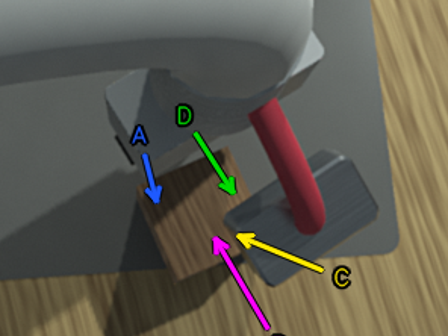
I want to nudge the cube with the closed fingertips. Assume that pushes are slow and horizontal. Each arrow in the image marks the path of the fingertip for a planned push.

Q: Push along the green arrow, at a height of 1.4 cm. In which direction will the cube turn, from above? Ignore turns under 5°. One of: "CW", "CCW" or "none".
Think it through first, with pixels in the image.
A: The push goes from (195, 134) to (232, 191).
In the image, it goes mostly down.
The center of mass is at (200, 217).
The push's line passes right of the center of mass.
Pushing down, right of the center of mass, turns it clockwise.
Answer: CW
